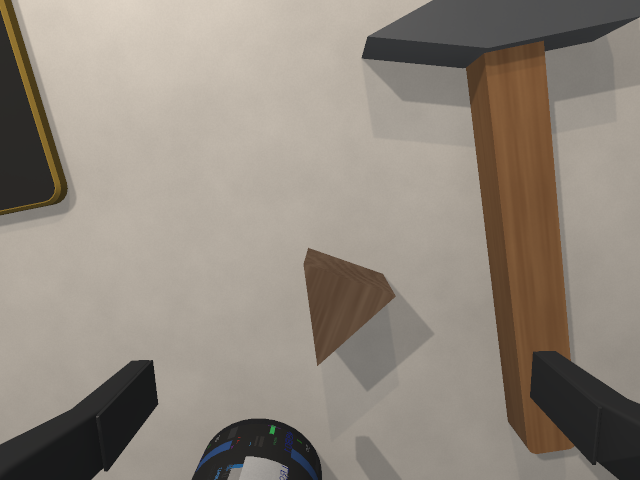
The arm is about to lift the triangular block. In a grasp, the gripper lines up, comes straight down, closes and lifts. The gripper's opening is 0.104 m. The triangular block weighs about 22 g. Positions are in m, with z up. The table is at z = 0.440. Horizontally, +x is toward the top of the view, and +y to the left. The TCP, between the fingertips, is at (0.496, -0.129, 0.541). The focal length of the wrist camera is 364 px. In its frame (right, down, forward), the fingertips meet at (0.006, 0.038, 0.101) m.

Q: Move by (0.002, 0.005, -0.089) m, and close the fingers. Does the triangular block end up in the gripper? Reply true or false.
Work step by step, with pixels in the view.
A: Open fingertips: (226, 284) and (427, 278)
Their height above the table: 0.012 m
Way in: clear.
The fingers overlap it by 0.026 m from their tips.
Width at the pads: 0.039 m
Once gripped, the pads press on it about 5° from head-on.
Weight: about 22 g
Center of mass: (337, 296), 0.009 m horizontally from the middle of where it's gripped
The pads can hold that.
Answer: true
